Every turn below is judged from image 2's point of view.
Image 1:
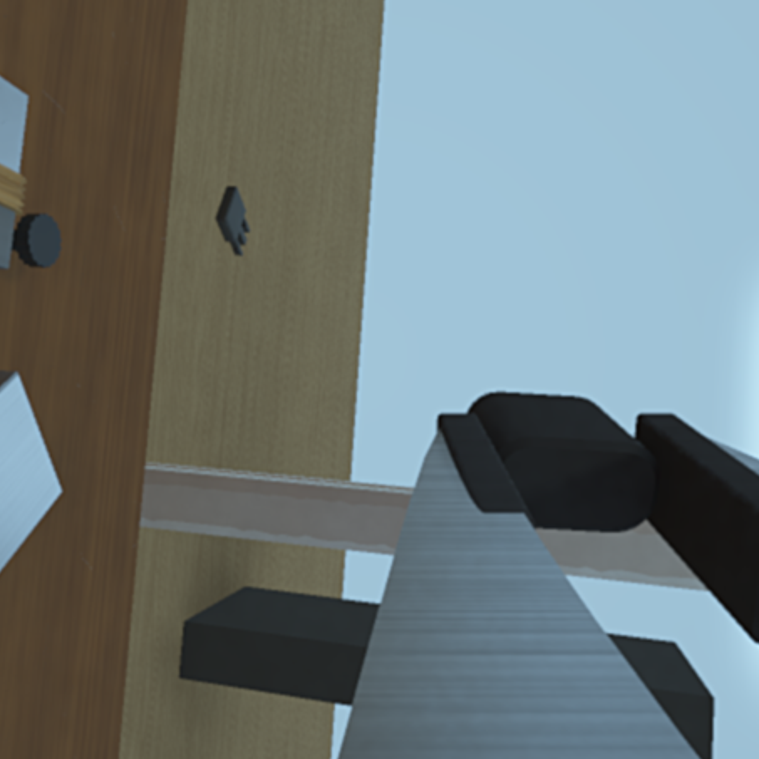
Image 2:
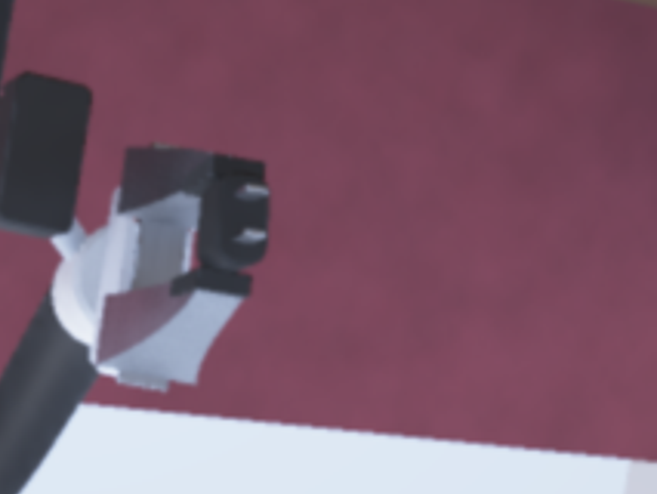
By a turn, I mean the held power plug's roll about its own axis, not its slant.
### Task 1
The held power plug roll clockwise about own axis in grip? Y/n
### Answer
No
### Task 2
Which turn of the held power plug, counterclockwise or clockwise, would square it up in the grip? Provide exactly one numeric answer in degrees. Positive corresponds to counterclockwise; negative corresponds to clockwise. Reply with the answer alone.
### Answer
-4
